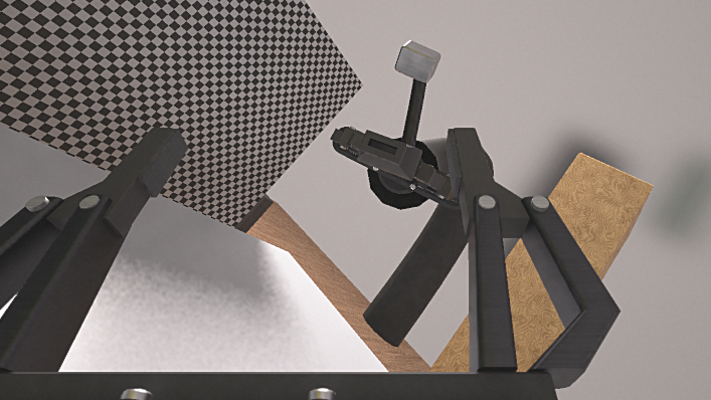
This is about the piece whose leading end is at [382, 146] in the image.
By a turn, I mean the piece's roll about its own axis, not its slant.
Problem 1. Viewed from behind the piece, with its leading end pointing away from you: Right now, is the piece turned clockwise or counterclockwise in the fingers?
Clockwise

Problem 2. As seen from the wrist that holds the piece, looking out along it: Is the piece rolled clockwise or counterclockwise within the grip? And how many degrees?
Clockwise, 6.1°

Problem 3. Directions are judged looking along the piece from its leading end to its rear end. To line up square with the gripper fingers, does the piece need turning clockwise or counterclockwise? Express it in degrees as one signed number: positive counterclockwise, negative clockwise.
-6.1

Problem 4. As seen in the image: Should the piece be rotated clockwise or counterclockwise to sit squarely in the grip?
Clockwise
